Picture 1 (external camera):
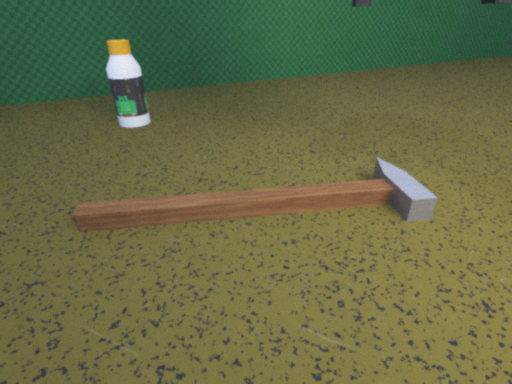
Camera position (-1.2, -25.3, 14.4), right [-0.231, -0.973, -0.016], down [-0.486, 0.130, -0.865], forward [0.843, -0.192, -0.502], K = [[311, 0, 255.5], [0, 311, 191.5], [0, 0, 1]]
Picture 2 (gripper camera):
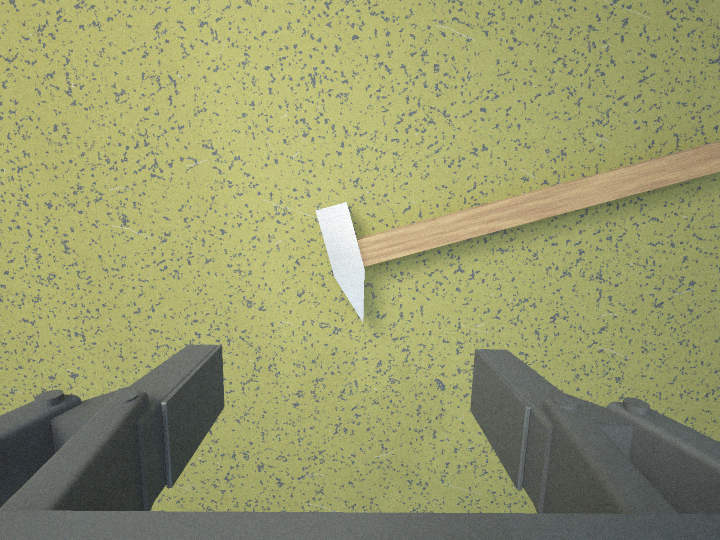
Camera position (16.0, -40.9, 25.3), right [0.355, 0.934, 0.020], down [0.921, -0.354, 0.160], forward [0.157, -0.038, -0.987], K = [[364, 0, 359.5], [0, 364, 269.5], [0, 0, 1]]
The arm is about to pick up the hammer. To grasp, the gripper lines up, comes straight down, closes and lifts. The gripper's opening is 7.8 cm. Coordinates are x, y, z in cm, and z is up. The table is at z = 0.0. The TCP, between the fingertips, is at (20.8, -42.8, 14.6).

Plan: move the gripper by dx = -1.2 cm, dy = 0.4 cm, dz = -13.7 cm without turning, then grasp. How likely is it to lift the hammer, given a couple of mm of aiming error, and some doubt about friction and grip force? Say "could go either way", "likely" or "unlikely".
likely

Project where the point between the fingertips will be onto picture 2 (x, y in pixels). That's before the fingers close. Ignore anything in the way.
(350, 268)

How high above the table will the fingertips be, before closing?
0.9 cm
